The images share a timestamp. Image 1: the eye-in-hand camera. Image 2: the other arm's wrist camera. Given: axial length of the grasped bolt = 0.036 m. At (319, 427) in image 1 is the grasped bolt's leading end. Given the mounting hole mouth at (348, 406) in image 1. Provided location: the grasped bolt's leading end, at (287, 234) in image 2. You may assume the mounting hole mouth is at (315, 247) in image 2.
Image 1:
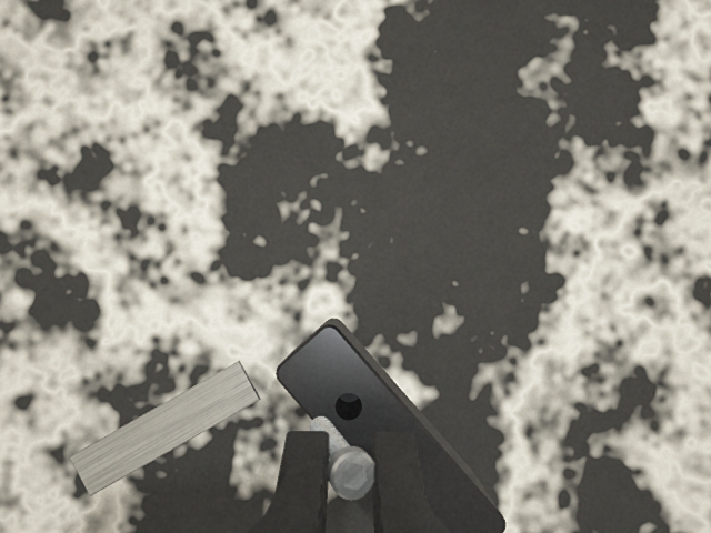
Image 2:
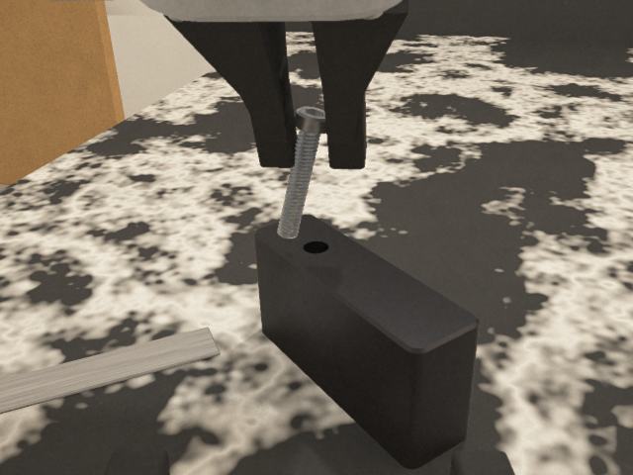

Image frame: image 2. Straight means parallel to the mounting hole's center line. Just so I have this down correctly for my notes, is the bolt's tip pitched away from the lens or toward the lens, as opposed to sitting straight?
Away
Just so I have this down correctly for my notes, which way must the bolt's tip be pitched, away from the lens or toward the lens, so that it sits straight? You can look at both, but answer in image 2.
Toward
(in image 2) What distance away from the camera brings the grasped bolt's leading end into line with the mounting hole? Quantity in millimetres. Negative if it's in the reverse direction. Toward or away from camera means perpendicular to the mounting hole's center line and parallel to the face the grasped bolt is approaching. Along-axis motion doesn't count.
3
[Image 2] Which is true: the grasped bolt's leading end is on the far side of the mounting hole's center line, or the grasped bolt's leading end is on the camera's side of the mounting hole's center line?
camera's side
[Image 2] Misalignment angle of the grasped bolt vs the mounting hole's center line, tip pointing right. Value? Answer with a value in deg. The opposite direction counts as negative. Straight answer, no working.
-14.0
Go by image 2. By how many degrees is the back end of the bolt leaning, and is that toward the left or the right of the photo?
14.0°, toward the right.
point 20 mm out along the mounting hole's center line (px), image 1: (348, 425)
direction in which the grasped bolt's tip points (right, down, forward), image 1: [-0.25, 0.05, 0.97]
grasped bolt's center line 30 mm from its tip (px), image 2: (309, 135)
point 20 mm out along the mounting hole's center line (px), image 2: (313, 183)
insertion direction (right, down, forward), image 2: [0.03, 0.88, 0.47]
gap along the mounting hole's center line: 6 mm
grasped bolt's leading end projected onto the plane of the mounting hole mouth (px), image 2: (288, 253)
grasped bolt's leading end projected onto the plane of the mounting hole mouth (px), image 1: (321, 421)
